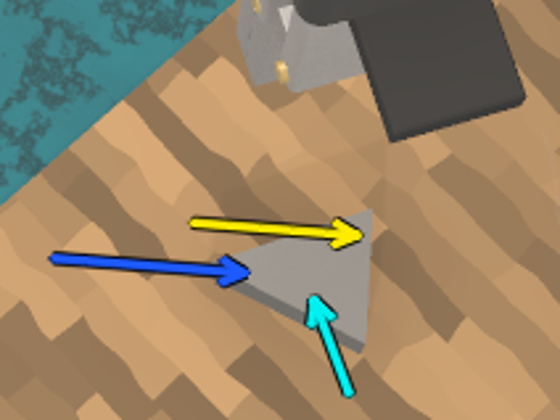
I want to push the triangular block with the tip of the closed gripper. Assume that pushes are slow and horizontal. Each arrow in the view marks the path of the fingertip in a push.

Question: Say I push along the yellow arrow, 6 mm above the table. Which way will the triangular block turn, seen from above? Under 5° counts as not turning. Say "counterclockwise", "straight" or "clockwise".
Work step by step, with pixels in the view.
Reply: The push goes from (193, 222) to (356, 235).
In the view, it goes mostly right.
The center of mass is at (313, 277).
The push's line passes above the center of mass.
Pushing right, above the center of mass, turns it clockwise.
Answer: clockwise
